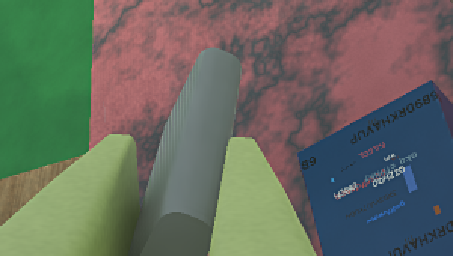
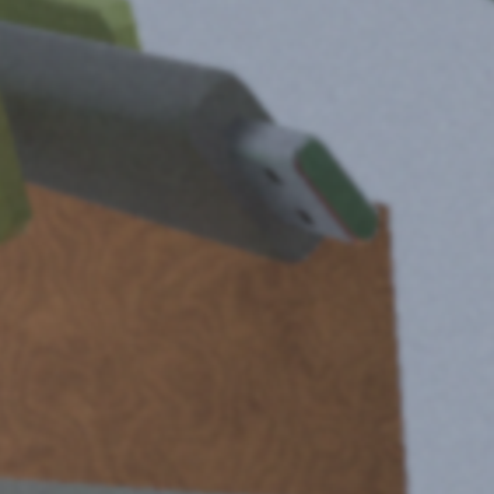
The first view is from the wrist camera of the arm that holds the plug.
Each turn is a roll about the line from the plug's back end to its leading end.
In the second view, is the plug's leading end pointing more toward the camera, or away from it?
Toward
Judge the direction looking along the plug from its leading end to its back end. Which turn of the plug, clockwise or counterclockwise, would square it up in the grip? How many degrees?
25 degrees clockwise
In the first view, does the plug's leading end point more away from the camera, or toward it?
Away
